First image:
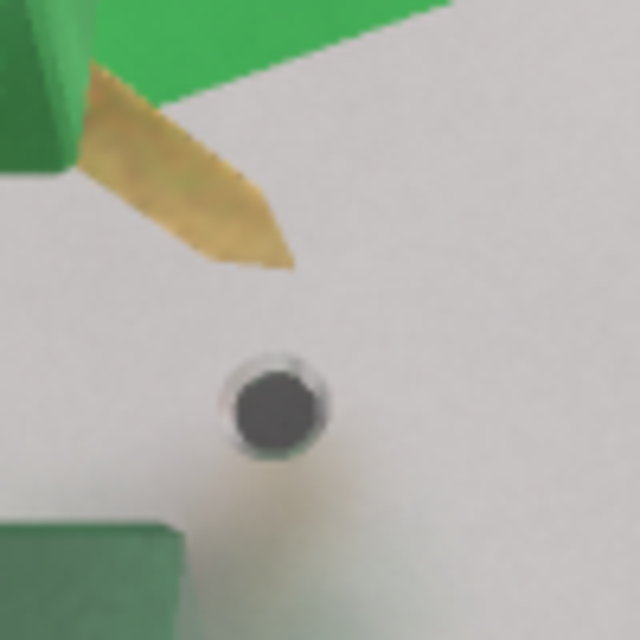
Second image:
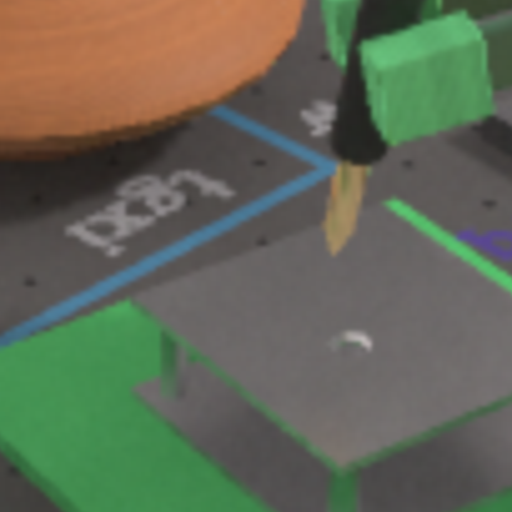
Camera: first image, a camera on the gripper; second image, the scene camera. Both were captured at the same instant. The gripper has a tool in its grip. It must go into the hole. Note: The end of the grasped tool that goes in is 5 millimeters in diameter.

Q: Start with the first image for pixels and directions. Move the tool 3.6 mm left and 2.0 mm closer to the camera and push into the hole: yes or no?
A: No. Swing the tool's top 20° right and 8° closer to the camera, pivoting on its tip. Then make that move, and push it straight in.
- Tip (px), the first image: (290, 264)
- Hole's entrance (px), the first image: (273, 406)
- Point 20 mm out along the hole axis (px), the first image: (235, 297)
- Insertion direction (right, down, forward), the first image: [0.02, 0.42, 0.91]
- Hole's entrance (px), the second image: (350, 344)
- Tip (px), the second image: (332, 253)
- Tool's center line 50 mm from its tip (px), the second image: (377, 63)
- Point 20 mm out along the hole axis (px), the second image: (355, 246)
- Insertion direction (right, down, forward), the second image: [0.05, 0.84, 0.54]
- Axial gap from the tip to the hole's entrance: 17.3 mm
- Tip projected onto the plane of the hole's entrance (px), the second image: (328, 337)
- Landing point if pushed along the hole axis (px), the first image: (318, 360)
